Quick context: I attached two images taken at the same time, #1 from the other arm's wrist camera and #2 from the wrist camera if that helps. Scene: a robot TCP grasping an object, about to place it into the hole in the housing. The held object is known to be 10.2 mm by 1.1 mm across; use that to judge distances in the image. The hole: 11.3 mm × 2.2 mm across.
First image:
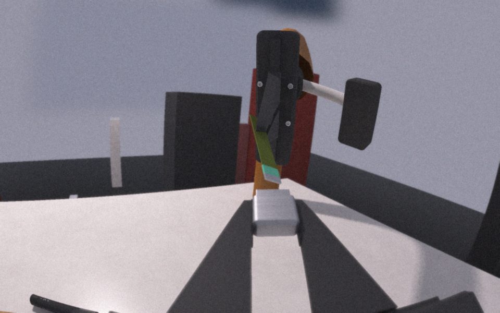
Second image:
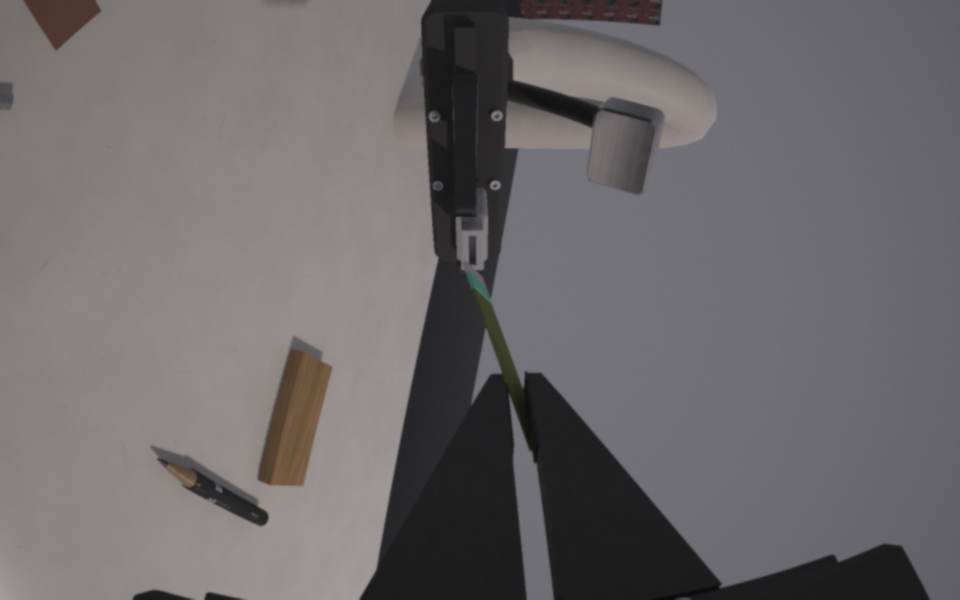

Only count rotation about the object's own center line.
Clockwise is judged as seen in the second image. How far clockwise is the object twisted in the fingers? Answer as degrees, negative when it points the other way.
-30
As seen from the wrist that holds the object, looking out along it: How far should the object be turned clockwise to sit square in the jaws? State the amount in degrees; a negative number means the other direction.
30
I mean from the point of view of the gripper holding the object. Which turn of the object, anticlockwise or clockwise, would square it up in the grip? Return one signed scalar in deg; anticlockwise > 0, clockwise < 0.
-30
